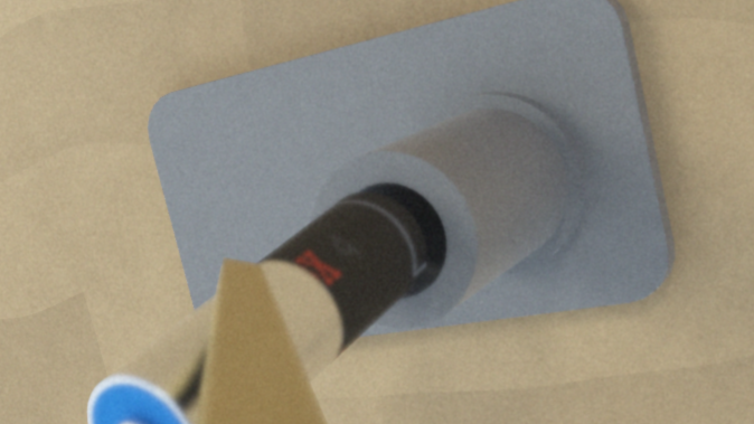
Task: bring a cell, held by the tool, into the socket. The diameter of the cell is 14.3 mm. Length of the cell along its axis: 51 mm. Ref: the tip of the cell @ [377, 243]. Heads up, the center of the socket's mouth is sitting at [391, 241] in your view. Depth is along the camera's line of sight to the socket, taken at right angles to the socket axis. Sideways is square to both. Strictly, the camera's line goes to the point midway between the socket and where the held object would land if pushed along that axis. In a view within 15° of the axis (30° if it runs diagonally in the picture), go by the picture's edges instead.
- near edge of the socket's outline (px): [438, 215]
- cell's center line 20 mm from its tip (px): [295, 311]
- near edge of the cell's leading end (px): [418, 221]
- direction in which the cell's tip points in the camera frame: [0.56, -0.43, 0.71]
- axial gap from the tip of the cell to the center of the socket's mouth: 3 mm
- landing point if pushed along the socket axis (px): [385, 238]
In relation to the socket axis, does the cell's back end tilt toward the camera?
no
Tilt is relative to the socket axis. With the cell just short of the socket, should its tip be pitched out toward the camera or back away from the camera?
Back away from the camera
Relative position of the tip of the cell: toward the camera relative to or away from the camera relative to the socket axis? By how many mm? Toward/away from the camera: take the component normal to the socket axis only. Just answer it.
away, 1 mm
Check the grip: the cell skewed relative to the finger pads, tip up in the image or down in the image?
up
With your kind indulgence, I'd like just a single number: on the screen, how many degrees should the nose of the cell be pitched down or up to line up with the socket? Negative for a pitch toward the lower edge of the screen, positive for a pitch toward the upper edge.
-7°
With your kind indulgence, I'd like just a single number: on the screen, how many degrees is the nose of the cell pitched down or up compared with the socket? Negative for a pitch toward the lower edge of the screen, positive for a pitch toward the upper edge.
+7°
